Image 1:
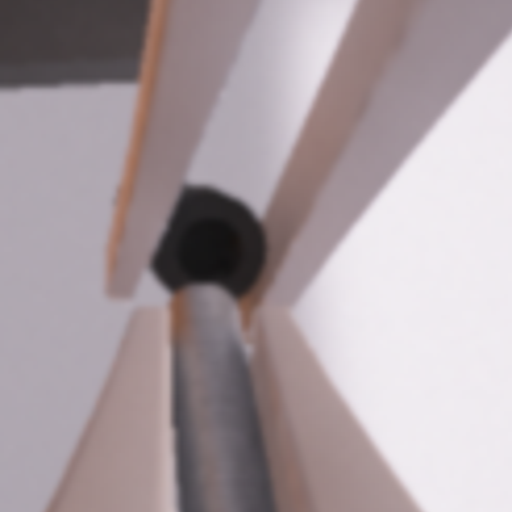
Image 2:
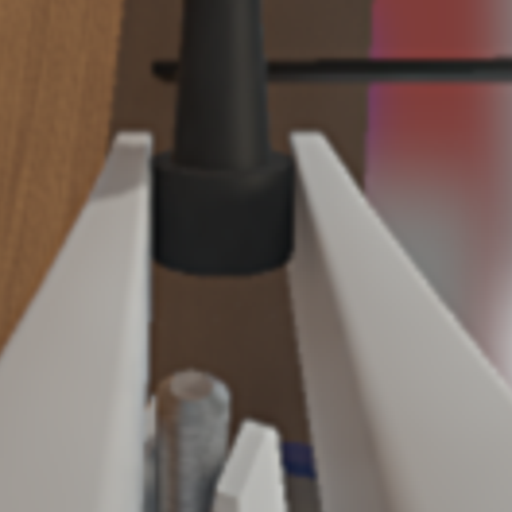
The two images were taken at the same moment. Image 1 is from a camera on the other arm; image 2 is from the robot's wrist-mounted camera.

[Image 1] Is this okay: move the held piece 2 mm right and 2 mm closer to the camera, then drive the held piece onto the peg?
No. That move goes the wrong way. Swing the held piece's tail end 10 deg right and 16 deg closer to the camera, pivoting on its leading end. Shift the held piece 2 mm left and 2 mm closer to the camera. Then guide it straight on.
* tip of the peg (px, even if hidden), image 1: (200, 309)
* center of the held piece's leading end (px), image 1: (210, 251)
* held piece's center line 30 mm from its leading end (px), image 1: (174, 223)
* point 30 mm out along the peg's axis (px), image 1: (186, 208)
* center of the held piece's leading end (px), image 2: (221, 255)
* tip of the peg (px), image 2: (191, 385)
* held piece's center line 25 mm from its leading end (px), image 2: (221, 39)
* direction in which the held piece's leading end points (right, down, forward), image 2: [0.00, 0.99, 0.11]
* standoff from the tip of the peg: 19 mm
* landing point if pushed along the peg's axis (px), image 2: (217, 382)
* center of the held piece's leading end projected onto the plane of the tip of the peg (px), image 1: (222, 320)
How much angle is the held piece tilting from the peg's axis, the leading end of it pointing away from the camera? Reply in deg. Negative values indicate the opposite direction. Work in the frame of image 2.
-19
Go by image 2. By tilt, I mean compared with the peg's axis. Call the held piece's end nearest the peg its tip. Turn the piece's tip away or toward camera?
away
